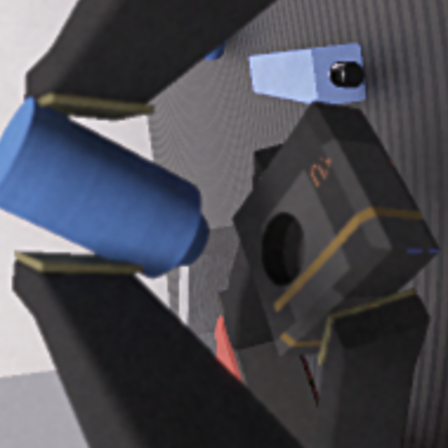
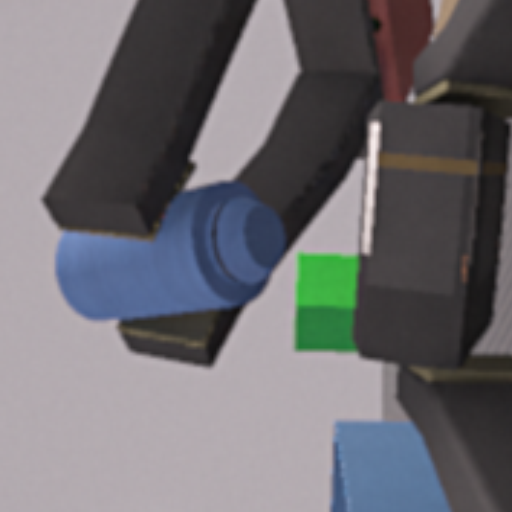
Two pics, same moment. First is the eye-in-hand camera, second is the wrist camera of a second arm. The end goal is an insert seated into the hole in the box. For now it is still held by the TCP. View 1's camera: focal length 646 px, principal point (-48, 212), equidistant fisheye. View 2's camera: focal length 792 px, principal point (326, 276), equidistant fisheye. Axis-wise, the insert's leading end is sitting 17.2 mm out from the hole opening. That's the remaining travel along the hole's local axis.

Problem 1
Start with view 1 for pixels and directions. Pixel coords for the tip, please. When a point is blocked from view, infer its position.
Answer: (193, 242)
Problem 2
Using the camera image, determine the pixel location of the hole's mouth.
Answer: (282, 249)
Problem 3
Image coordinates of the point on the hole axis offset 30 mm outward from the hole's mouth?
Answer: (150, 243)
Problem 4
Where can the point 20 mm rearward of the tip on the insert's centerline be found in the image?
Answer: (109, 200)
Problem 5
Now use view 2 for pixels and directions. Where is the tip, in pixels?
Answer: (264, 236)
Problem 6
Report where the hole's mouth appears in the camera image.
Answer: (382, 215)
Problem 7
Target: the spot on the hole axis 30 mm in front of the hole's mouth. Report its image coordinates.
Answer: (209, 198)
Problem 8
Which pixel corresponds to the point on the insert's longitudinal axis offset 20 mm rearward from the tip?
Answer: (175, 253)
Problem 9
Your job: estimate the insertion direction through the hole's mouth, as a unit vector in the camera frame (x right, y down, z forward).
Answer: [0.94, 0.12, -0.32]
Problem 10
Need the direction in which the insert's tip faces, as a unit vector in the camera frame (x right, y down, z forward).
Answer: [0.81, -0.11, -0.57]
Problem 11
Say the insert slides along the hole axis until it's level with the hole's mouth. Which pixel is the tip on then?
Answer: (370, 248)
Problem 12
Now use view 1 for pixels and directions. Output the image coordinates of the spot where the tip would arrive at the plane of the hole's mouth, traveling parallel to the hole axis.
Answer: (262, 245)
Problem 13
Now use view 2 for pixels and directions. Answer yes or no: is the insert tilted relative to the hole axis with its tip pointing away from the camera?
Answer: No
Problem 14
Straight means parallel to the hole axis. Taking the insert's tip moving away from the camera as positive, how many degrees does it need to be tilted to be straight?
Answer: 16°
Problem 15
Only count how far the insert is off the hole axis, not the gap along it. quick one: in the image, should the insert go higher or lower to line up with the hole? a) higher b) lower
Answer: a
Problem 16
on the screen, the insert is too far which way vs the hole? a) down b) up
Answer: a
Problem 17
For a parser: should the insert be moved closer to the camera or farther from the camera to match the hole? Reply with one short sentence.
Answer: It should be moved farther from the camera.
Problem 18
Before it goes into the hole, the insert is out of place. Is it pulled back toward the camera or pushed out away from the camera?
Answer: Pulled back
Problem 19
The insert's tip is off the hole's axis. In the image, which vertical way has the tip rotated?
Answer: Up
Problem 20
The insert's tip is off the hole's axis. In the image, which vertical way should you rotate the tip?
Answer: Down
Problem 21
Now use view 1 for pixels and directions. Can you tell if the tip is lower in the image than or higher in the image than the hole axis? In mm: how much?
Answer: 0.5 mm higher
